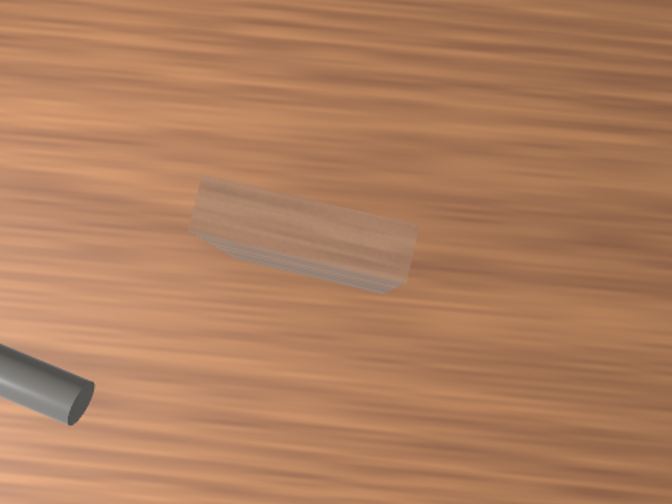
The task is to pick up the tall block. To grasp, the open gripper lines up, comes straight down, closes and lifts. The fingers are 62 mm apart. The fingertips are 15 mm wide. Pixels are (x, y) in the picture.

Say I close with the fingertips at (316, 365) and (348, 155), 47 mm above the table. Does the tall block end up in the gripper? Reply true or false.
true
